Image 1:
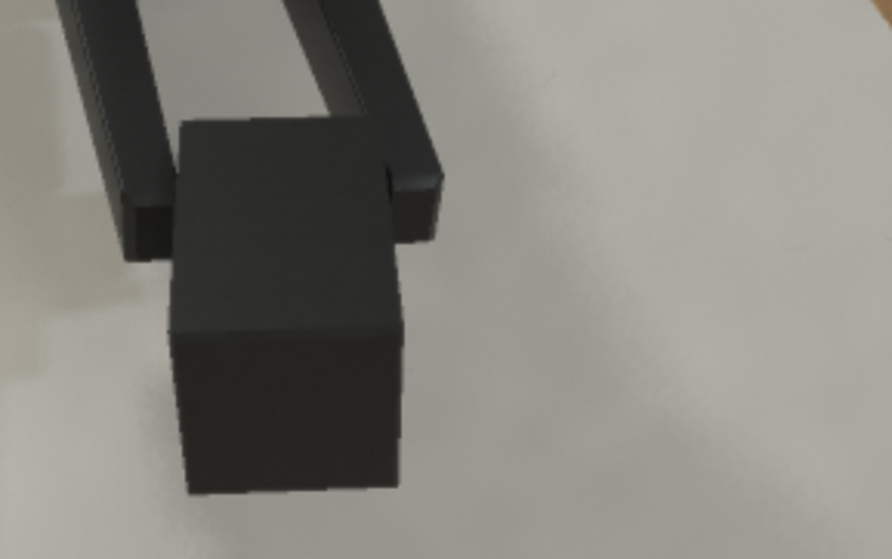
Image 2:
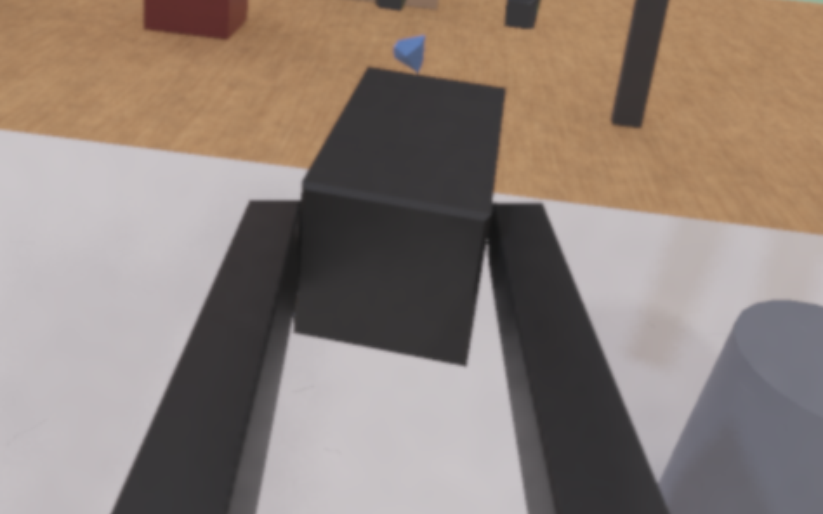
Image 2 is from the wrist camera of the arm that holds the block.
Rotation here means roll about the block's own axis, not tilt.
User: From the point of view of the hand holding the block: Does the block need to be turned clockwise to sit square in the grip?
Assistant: No
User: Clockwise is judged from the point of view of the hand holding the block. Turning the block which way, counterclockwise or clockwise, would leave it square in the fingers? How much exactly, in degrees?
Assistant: Counterclockwise, 5°
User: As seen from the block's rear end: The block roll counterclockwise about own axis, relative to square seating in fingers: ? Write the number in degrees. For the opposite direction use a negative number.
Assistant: -5
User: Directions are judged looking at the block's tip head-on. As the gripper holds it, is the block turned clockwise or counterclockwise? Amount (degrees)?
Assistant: Counterclockwise, 5°
